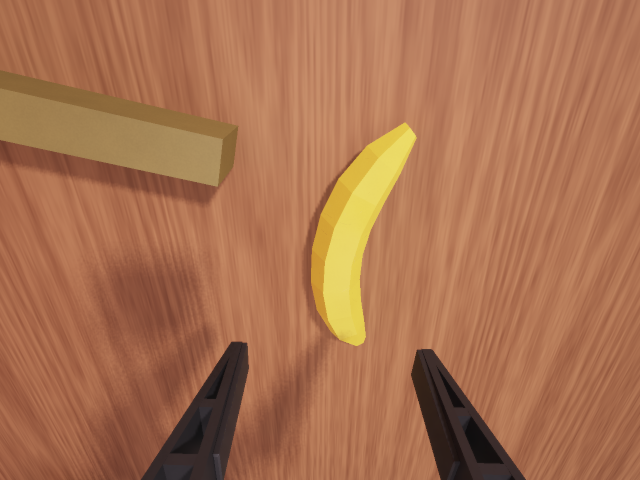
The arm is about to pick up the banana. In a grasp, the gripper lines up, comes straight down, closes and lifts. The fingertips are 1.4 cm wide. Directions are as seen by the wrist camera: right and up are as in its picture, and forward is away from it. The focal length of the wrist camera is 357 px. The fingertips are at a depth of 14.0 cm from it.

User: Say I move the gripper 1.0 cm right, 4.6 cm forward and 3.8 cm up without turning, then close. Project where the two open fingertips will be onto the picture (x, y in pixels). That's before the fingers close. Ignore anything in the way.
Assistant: (284, 254) and (408, 260)

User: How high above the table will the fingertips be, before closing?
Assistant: 2.0 cm

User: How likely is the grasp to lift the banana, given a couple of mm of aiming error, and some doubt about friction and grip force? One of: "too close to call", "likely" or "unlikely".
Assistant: too close to call
